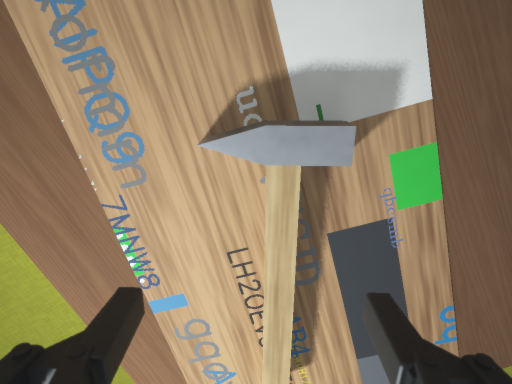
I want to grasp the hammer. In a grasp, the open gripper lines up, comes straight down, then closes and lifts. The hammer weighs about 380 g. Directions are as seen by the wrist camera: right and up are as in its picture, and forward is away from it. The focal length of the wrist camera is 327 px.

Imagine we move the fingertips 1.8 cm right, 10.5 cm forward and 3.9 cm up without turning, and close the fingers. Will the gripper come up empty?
No.

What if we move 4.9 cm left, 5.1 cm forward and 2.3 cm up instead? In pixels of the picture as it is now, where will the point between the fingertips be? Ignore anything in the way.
[159, 225]

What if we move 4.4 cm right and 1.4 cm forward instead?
[362, 291]
